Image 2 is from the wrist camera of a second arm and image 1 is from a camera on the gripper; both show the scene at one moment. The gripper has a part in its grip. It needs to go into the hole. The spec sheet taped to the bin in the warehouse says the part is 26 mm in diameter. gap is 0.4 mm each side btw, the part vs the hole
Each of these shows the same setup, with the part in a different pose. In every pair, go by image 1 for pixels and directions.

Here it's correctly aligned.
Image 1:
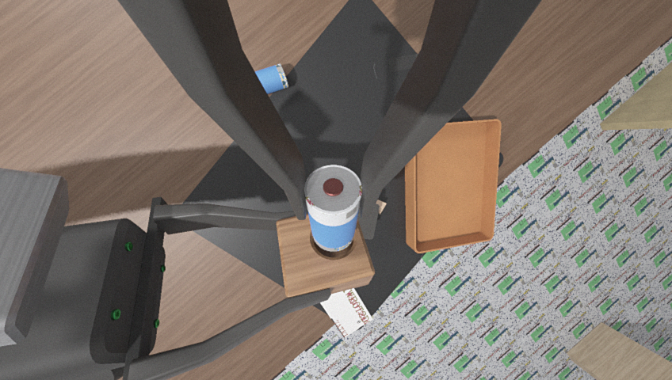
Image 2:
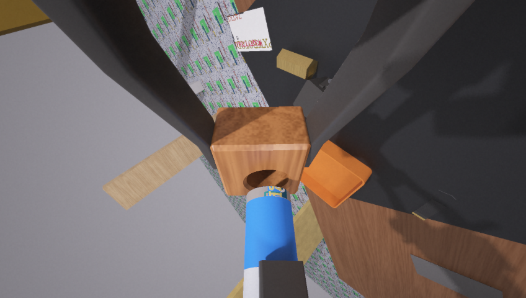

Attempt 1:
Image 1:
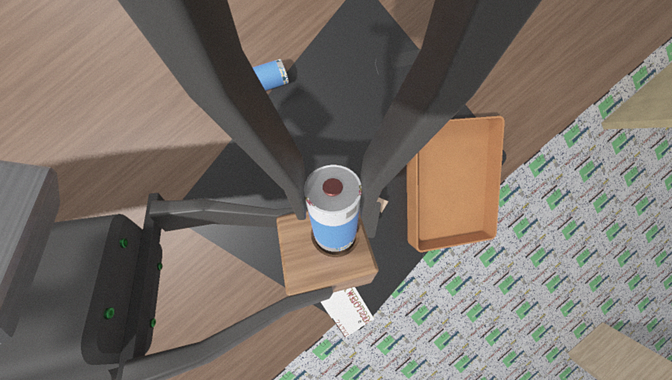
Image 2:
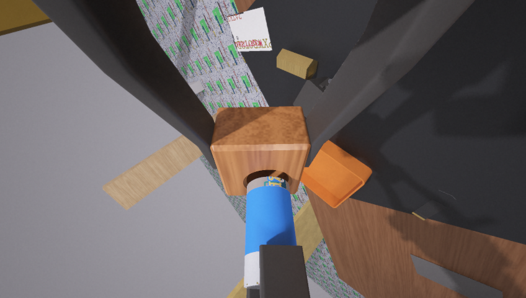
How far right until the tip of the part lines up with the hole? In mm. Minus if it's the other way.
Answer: 0.2
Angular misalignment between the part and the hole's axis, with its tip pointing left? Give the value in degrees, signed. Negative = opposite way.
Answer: -1
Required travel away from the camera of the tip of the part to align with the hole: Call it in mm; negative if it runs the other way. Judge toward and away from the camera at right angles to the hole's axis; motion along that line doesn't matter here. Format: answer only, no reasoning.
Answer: 0.0
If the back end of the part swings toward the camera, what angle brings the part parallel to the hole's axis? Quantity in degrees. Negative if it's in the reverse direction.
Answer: 0
